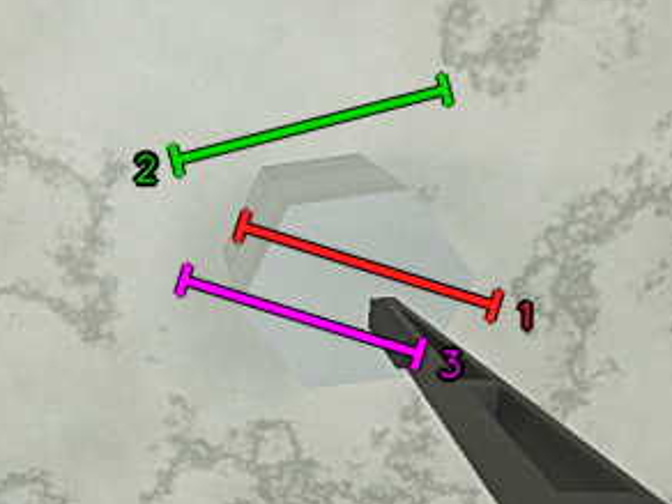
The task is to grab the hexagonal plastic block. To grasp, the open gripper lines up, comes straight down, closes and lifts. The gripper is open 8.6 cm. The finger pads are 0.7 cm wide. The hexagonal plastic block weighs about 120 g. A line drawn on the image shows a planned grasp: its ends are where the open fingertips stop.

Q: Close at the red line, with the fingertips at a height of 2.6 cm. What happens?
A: It's held firmly, and lifts cleanly.
